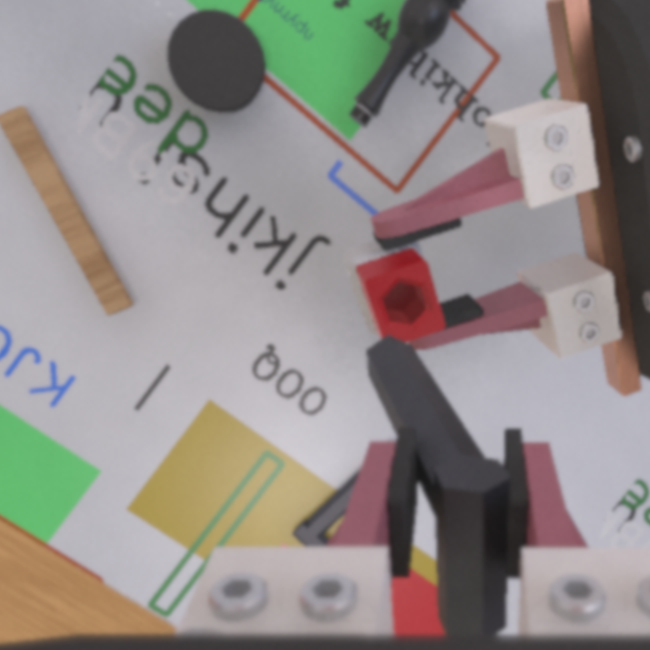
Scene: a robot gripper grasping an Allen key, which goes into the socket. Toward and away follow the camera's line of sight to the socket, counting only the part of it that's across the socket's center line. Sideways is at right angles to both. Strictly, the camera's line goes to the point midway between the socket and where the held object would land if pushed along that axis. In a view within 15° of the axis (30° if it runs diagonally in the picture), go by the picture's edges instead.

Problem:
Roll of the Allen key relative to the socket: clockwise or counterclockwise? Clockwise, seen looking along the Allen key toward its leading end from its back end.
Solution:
Clockwise
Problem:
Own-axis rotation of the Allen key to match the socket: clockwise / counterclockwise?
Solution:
Counterclockwise
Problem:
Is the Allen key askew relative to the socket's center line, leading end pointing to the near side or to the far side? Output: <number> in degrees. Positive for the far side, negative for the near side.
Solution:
-1
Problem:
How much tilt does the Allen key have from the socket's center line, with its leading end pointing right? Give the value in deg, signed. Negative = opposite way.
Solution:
-1
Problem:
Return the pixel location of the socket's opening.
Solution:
[406, 305]
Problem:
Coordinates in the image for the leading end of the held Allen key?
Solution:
[389, 358]
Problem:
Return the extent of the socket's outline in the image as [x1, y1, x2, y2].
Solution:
[384, 283, 427, 326]
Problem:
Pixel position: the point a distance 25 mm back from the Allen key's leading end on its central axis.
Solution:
[420, 414]
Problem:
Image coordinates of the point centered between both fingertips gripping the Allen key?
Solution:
[460, 463]
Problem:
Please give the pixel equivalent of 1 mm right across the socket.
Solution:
4.7
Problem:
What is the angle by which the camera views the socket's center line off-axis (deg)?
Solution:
20°
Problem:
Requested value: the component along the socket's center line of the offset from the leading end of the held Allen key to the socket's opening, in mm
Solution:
26.0 mm
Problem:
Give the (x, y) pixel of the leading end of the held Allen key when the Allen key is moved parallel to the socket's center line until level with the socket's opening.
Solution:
[367, 317]
